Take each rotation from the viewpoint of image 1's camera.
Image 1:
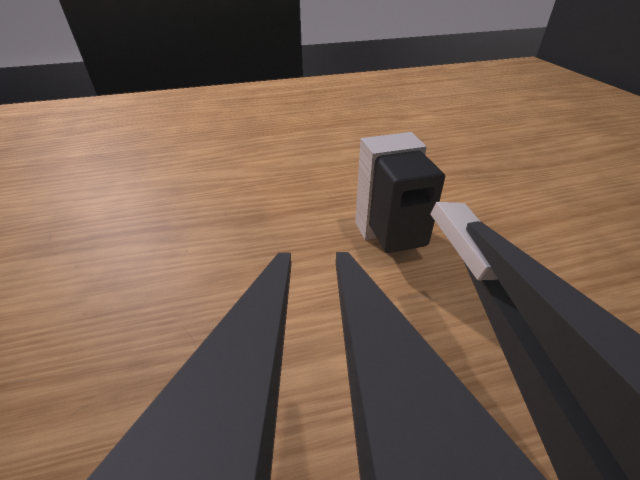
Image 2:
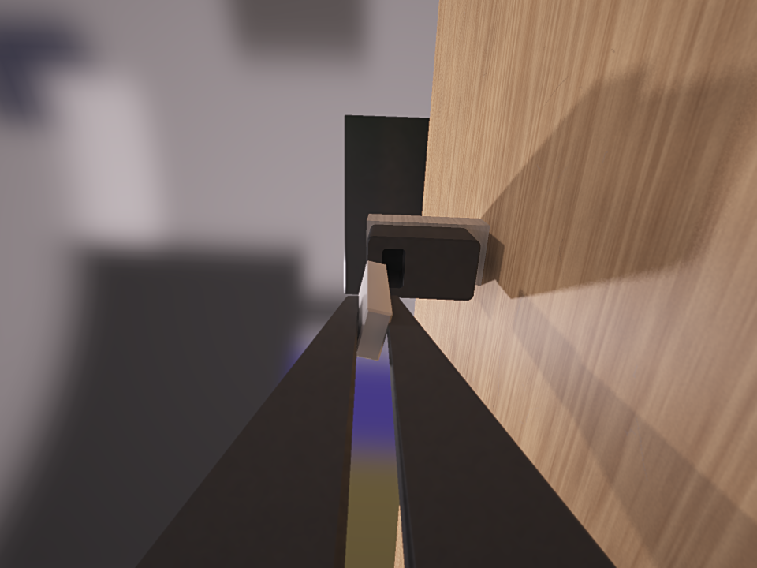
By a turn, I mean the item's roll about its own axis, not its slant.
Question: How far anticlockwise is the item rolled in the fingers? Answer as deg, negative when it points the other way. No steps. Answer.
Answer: -14
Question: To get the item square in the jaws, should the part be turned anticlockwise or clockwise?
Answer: anticlockwise
